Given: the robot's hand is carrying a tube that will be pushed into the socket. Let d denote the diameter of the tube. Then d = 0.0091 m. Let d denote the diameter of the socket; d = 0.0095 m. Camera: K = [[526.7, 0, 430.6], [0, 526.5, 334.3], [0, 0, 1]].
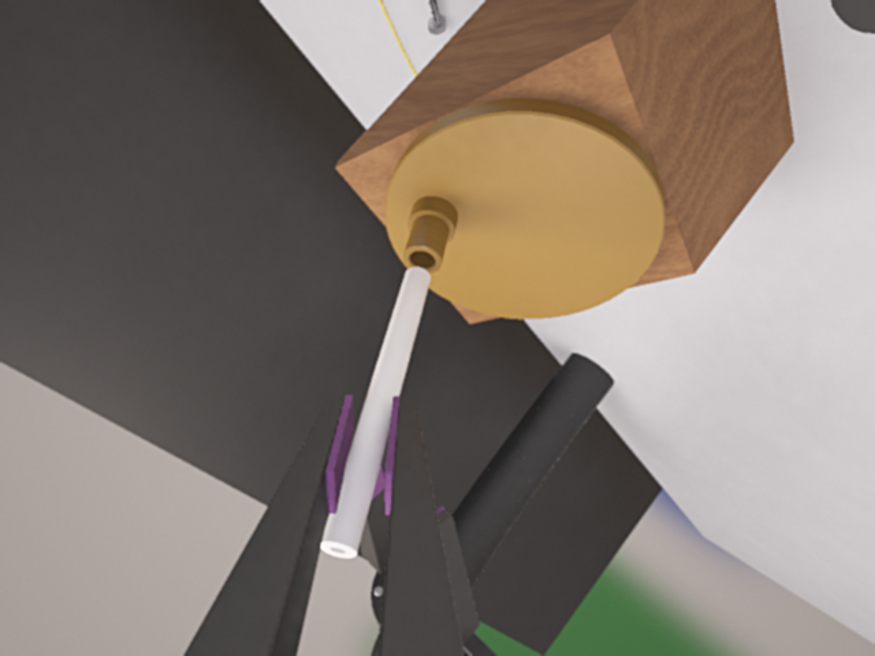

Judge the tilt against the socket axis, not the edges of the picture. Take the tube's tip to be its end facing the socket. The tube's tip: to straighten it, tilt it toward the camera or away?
Toward, by 7°.
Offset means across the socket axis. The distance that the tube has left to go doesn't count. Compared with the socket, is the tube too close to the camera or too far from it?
Too far
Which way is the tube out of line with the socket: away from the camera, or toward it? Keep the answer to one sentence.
It is out of line away from the camera.
